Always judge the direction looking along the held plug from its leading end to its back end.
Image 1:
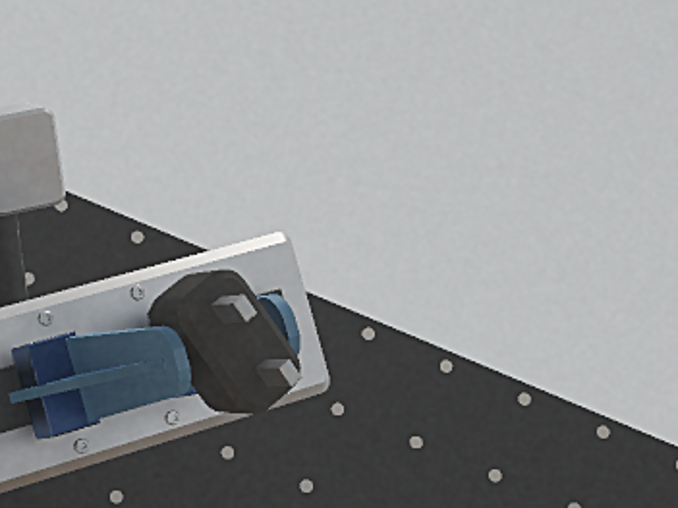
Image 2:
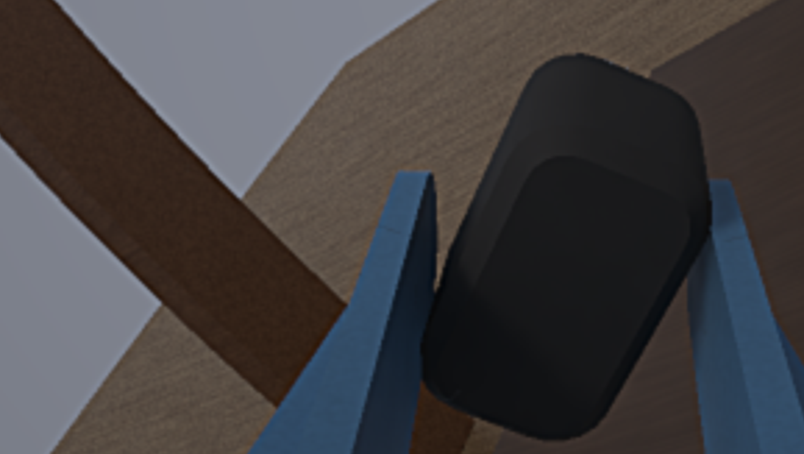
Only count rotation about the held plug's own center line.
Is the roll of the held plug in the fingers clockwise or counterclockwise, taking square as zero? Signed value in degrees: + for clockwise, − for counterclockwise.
-22.3

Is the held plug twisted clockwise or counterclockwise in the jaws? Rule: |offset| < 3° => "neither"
Counterclockwise
